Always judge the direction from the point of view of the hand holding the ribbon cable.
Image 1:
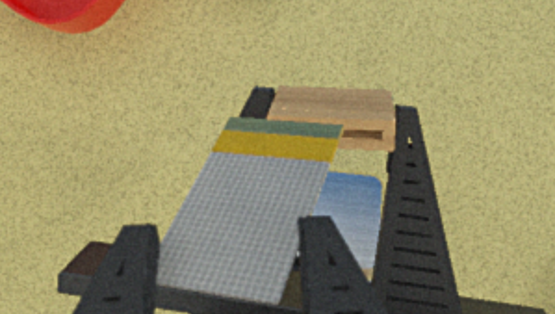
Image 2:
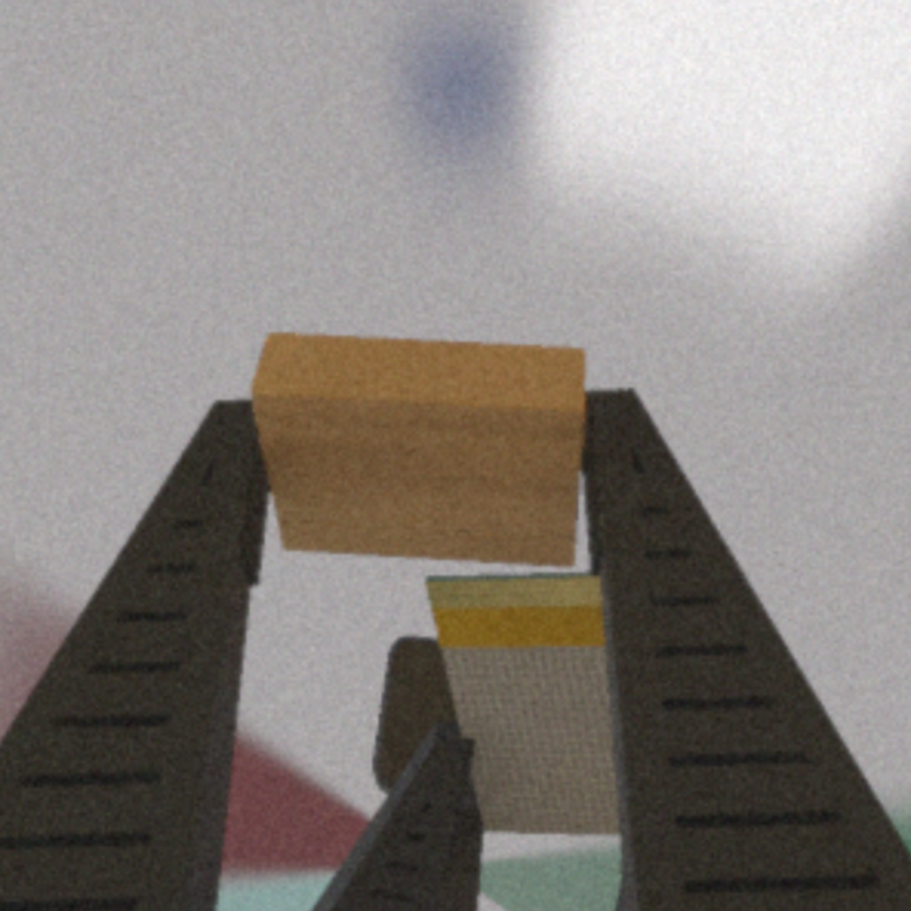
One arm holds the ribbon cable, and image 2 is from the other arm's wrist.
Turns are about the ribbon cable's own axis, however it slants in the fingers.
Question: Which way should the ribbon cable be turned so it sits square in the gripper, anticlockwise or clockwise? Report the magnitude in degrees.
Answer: Clockwise, 10°
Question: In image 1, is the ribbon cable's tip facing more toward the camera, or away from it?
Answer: Away
